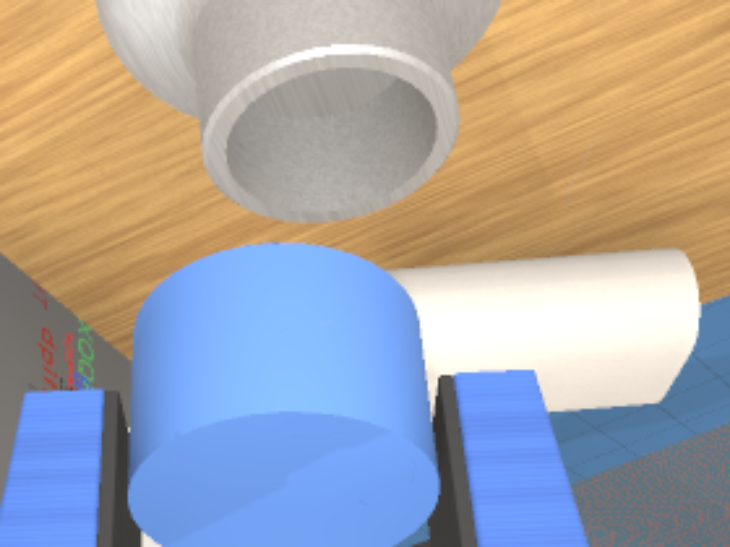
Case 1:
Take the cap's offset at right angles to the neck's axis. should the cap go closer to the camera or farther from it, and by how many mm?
closer to the camera, 13 mm
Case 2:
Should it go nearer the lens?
Yes
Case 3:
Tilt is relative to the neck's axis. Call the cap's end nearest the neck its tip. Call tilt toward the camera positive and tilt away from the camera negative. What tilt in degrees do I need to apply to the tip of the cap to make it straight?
+6°
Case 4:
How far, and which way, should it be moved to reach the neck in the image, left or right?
8 mm right
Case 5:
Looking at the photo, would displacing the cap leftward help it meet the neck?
No
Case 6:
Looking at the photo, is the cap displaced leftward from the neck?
Yes
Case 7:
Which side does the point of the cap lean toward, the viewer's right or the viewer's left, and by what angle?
The viewer's right, 3°
